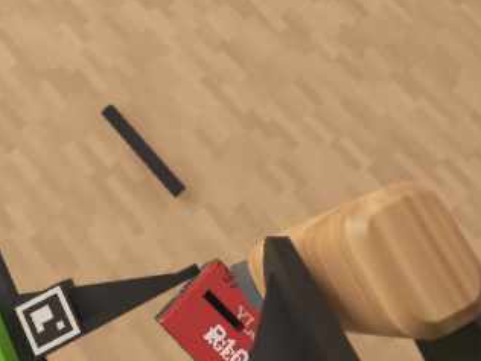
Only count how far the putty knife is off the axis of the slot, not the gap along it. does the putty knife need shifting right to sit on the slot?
no
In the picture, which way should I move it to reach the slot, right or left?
left
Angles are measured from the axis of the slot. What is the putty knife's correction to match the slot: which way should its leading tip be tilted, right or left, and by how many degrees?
Right, 2 degrees
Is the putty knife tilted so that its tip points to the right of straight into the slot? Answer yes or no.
no
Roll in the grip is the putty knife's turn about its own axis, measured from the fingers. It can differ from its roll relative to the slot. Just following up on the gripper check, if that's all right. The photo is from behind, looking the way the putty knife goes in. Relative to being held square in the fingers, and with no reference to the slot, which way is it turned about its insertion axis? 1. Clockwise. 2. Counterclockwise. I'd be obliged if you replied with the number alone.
2
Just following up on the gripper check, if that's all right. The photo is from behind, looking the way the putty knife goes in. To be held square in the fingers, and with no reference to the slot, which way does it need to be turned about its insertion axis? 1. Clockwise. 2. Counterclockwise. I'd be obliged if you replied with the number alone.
1
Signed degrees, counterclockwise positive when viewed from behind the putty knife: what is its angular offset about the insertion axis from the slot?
-20
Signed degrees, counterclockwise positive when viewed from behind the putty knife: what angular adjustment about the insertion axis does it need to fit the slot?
+20
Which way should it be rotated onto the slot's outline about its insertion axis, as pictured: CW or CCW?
CCW
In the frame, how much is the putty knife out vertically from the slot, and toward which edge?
6.5 mm, toward the top edge
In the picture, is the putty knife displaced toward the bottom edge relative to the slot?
No
